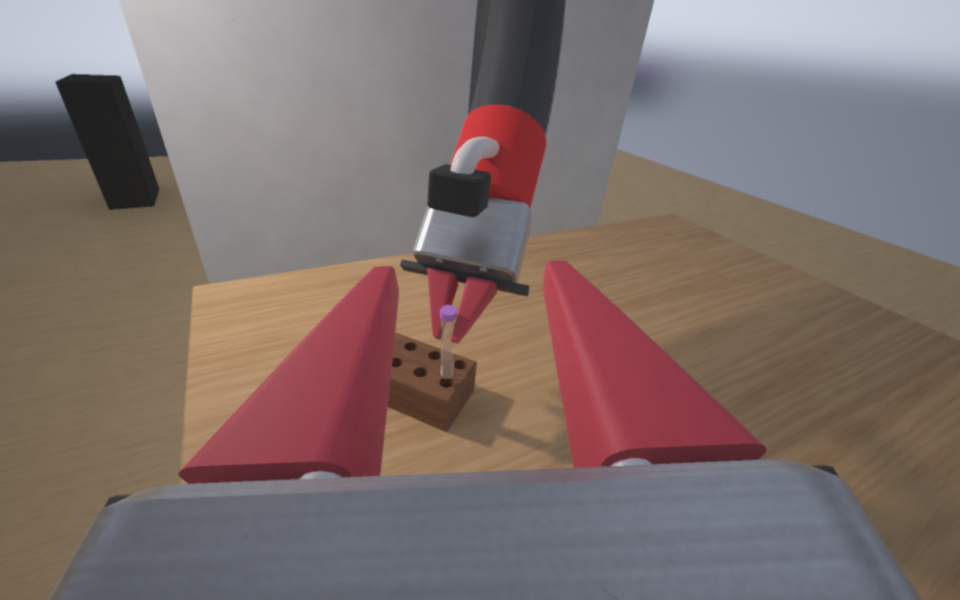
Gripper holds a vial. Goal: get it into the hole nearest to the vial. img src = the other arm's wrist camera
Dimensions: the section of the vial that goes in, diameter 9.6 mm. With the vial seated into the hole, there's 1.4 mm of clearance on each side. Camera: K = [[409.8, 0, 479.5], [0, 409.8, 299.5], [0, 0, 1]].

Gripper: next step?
Tilt the vial's top 4 degrees away from the camera, pivoting on its tip. Shift the vial 1 mm away from the camera. Then guide it straight in.
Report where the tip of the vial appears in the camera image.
[447, 374]
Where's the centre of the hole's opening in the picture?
[446, 382]
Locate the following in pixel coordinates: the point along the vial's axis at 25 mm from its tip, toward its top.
[447, 352]
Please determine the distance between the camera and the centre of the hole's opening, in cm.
34.7 cm
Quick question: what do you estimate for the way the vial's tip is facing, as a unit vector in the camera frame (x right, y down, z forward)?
[-0.06, 0.80, 0.60]
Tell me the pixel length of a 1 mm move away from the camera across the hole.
0.9
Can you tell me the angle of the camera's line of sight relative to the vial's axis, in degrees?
43
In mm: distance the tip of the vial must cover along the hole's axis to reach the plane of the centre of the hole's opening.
10 mm
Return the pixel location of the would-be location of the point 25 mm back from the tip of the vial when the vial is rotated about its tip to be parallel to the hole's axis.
[448, 351]
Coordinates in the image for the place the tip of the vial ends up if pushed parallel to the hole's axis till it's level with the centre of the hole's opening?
[446, 383]
